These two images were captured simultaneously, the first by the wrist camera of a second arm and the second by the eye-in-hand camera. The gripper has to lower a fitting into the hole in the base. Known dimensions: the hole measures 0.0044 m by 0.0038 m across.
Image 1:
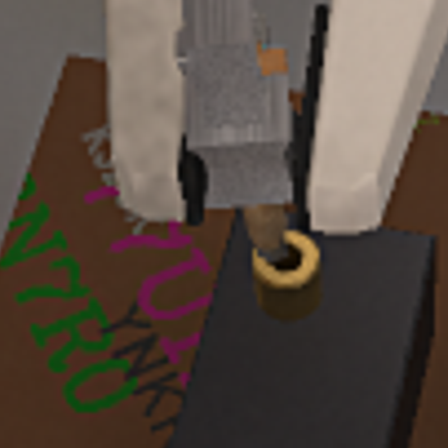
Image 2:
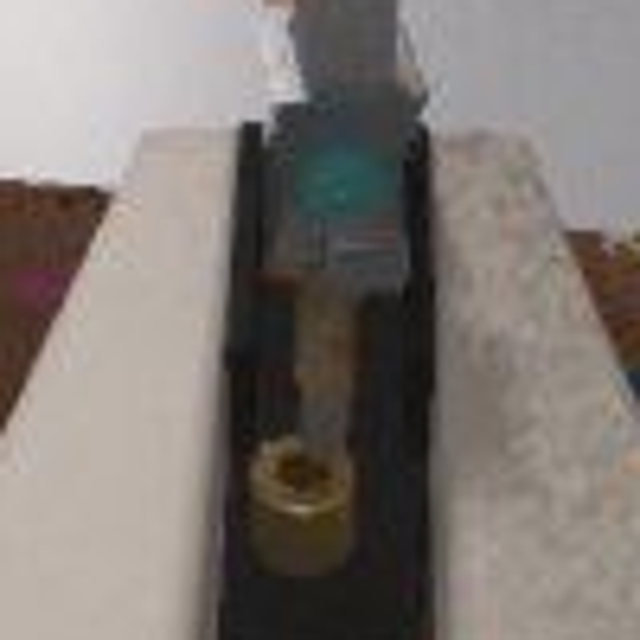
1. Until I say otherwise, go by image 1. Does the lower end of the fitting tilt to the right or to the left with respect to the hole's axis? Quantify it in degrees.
Right, 3 degrees

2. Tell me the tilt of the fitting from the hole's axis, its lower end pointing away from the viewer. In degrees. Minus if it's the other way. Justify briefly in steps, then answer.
If it were straight, the fitting would be seen about 33° from end-on
It's seen about 27° from end-on
Its top leans 33 - 27 = 6° toward the viewer, so its lower end points away from the viewer
So: 6

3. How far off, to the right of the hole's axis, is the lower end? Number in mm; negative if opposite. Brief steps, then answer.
Lower end at [272, 248], hole at [285, 257]
Gap along the axis ≈ 2.2 mm
Pushed straight in, it lands at [274, 259]
Its miss has a component of 11.8 px to the left
Scale that way ≈ 8.89 px/mm
Offset = 11.8 / 8.89 = 1.3 mm
So: -1.3

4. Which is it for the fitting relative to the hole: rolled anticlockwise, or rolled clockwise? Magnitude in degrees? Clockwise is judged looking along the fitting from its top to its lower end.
Unclear from this view: probably between 0 degrees and 37 degrees anticlockwise. A closer look or another angle would help.

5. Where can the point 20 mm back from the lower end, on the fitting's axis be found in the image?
[252, 162]

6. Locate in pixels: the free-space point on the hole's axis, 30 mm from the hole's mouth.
[267, 90]

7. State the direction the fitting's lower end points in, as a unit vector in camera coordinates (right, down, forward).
[0.04, 0.32, 0.95]

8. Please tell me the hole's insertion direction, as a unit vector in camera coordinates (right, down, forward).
[0.00, 0.44, 0.90]

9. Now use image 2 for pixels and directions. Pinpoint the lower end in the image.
[322, 444]

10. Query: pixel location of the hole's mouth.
[304, 469]

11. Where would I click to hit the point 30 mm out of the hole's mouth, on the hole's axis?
[306, 162]

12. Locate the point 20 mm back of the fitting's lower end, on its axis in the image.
[332, 221]

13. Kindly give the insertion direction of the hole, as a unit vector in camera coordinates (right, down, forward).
[-0.02, 0.78, 0.62]

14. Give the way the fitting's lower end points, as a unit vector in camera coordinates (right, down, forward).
[-0.04, 0.86, 0.51]

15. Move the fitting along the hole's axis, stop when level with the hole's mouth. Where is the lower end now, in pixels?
[321, 465]

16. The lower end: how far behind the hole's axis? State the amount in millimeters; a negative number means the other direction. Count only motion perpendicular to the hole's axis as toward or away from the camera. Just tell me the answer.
0.4
